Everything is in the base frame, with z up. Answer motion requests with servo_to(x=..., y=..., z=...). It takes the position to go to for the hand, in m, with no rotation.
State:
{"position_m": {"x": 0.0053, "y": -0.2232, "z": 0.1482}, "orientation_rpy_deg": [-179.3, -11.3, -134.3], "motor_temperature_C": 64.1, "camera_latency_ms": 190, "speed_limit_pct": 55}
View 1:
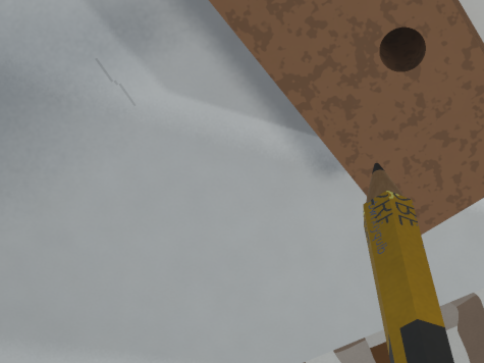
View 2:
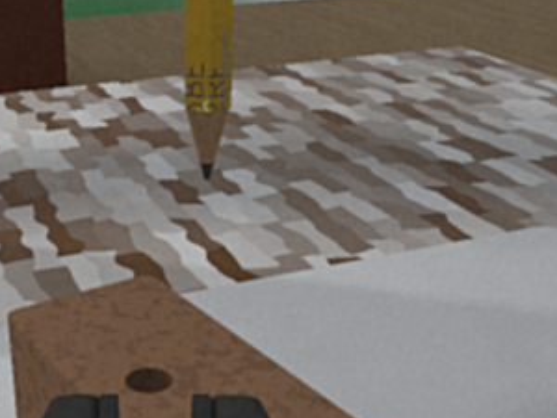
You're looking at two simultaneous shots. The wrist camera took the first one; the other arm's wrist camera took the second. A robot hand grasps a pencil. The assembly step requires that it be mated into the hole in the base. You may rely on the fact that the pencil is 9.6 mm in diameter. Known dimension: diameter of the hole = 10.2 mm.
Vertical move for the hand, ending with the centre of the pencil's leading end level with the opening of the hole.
servo_to(x=0.0053, y=-0.2232, z=0.1049)
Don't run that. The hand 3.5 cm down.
servo_to(x=0.0053, y=-0.2232, z=0.1132)
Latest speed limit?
55%
